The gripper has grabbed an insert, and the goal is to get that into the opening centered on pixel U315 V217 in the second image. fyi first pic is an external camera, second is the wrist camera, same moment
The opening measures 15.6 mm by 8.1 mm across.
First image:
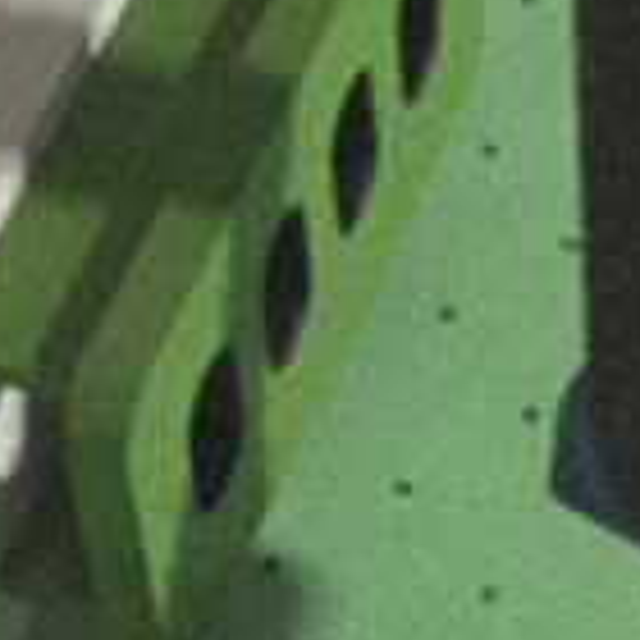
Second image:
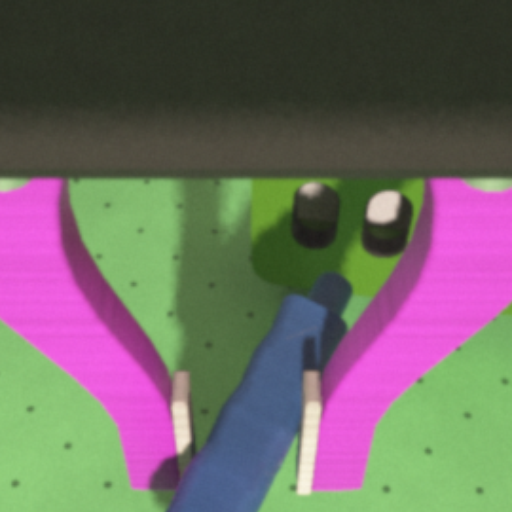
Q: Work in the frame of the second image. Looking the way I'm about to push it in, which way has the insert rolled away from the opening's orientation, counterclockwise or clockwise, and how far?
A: Clockwise, 12°.
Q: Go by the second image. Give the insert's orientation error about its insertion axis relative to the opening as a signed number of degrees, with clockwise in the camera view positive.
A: 12°
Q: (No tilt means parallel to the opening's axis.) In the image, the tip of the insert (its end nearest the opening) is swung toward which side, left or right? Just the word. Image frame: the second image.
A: right
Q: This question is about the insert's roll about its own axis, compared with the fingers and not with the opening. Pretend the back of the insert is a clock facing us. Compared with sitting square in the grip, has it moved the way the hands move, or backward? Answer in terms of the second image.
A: It has moved the way the hands move, 12°.
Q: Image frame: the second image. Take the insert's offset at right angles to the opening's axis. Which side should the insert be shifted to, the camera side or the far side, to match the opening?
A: The far side, 6 mm.
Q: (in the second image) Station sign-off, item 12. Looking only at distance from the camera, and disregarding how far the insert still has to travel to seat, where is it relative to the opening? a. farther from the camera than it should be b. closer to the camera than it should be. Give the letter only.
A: b
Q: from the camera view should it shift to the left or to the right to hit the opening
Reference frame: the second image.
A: to the left
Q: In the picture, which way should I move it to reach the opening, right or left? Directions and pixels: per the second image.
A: left
